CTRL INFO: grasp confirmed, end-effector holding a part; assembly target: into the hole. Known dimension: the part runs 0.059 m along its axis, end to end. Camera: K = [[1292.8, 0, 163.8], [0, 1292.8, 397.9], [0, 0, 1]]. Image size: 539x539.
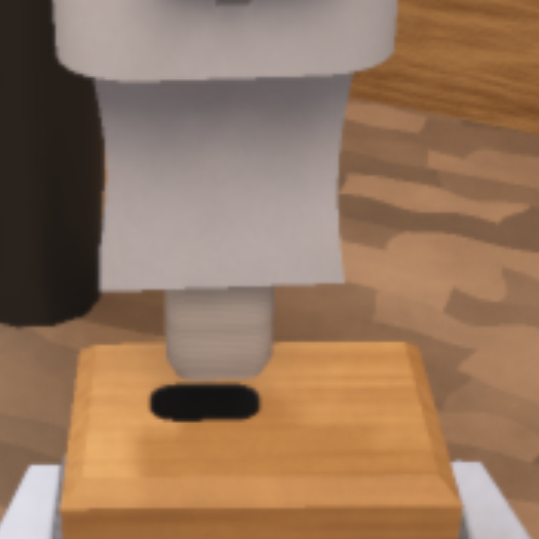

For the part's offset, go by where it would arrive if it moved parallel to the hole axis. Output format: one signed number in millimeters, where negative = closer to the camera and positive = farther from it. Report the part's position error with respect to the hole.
-1

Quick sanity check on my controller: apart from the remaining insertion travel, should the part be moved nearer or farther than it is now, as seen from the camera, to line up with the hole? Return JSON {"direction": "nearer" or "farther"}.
{"direction": "farther"}

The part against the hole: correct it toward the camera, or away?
away

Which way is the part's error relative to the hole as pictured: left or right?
Right

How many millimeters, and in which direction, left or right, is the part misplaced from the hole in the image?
1 mm, right

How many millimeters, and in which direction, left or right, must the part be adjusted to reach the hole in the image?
1 mm, left
